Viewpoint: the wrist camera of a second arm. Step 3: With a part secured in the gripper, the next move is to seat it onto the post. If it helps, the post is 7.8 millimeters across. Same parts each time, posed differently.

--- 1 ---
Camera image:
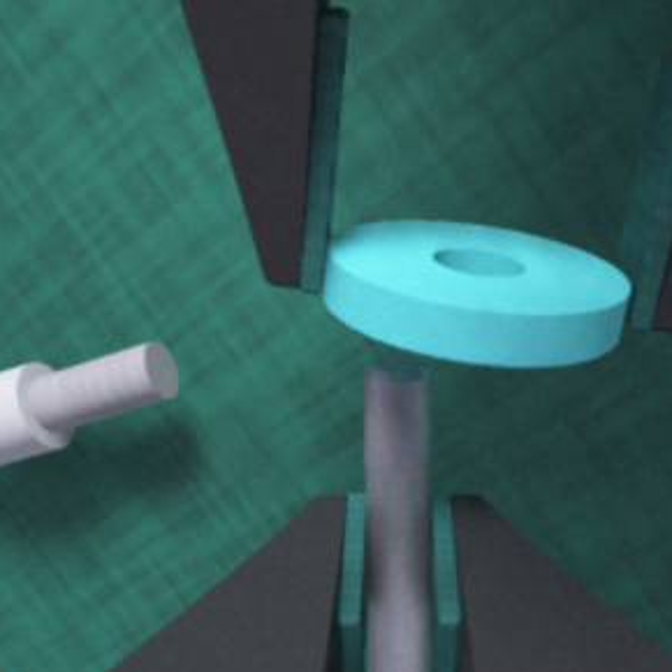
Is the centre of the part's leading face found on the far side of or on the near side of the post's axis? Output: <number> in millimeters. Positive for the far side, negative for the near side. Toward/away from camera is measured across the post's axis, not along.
0.9
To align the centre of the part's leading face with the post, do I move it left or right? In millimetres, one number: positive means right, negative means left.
-7.8
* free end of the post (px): (399, 363)
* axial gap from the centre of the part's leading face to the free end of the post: 5.6 mm

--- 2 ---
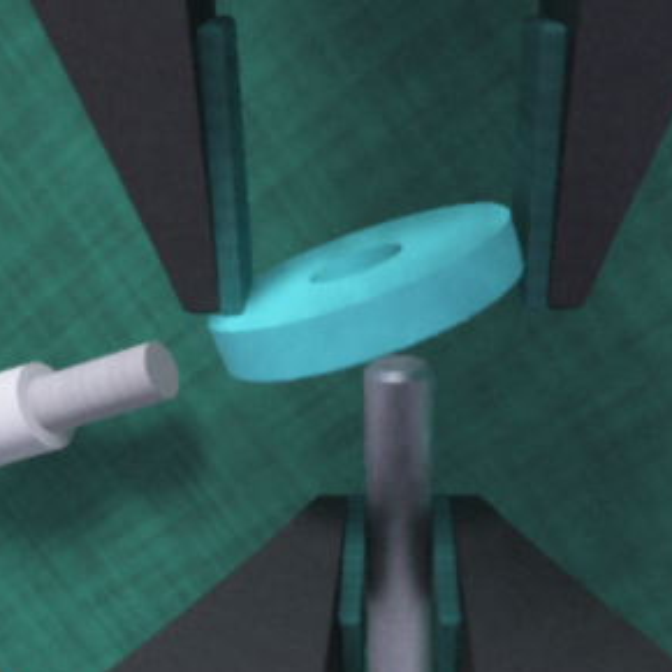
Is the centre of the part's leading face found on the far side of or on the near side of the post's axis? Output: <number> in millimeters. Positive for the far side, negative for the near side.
-5.0
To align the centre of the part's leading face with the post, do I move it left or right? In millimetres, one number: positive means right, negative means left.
2.7
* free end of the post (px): (399, 363)
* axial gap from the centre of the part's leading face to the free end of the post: 7.1 mm

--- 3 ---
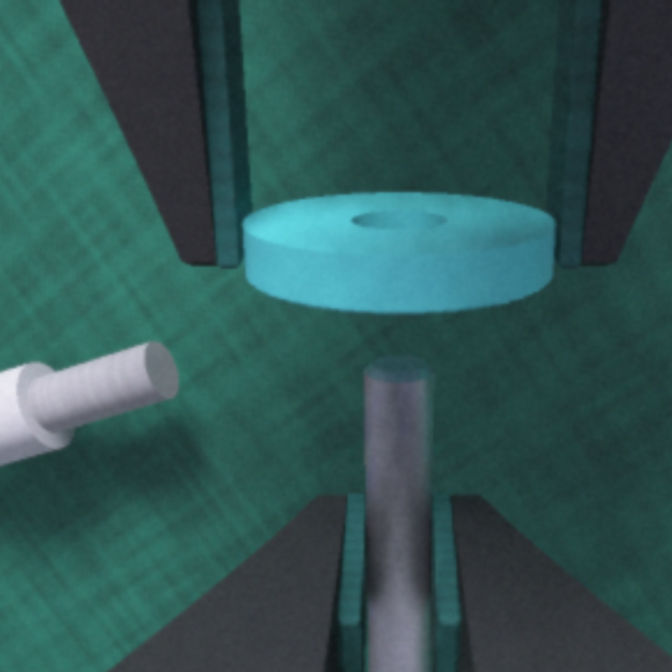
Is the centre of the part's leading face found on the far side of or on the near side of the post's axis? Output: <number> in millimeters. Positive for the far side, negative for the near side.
0.0
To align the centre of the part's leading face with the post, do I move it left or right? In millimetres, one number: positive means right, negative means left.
0.0
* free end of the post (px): (399, 363)
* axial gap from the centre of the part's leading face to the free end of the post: 10.0 mm

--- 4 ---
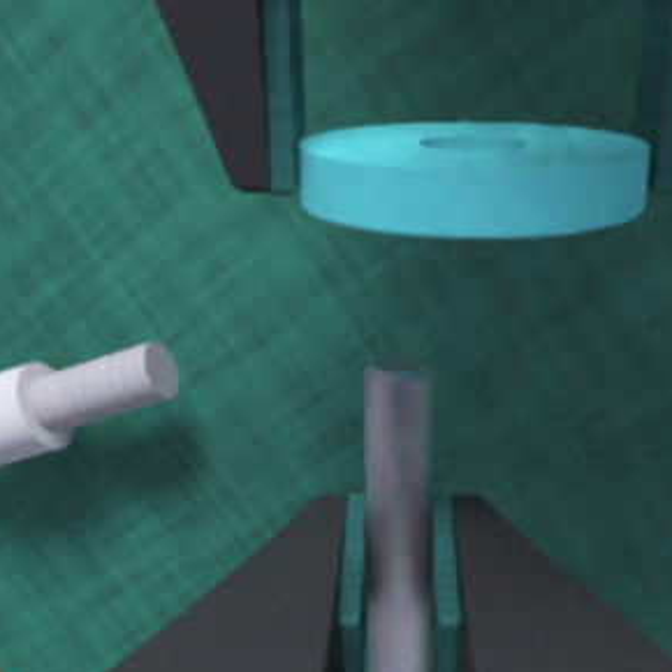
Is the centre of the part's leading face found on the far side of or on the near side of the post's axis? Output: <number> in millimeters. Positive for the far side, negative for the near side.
-8.4
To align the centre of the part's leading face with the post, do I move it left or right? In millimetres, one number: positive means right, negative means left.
-7.2
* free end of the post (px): (399, 363)
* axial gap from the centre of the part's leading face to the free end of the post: 18.7 mm

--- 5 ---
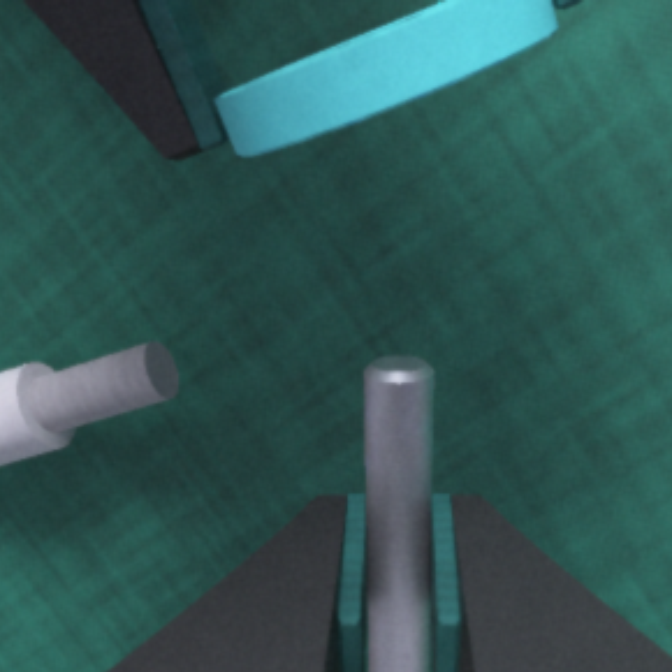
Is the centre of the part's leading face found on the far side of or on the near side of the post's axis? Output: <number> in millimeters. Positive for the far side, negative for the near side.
-3.7
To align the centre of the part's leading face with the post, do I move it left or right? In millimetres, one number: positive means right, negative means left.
0.4
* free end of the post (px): (399, 363)
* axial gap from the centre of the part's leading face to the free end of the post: 28.1 mm

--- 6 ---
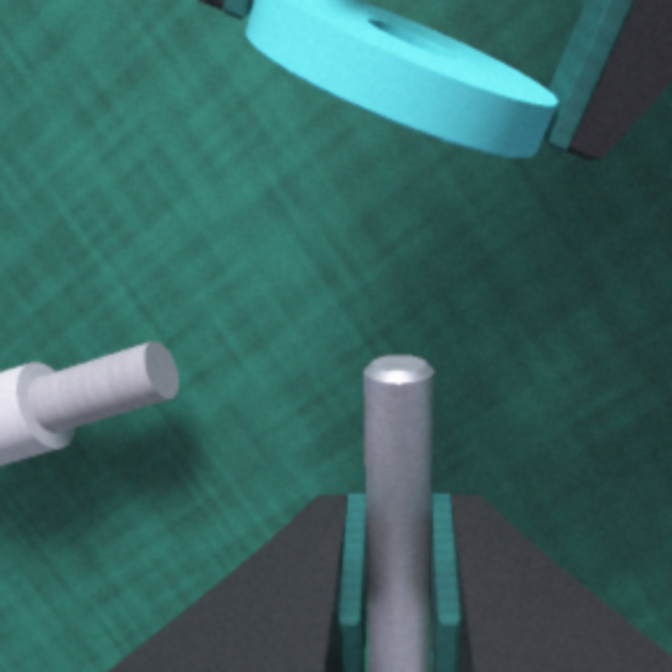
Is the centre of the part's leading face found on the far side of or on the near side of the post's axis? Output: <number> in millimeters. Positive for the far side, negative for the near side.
7.2
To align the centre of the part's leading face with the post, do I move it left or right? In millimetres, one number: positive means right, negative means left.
0.5
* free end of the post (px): (399, 363)
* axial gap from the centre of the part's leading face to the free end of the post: 27.1 mm
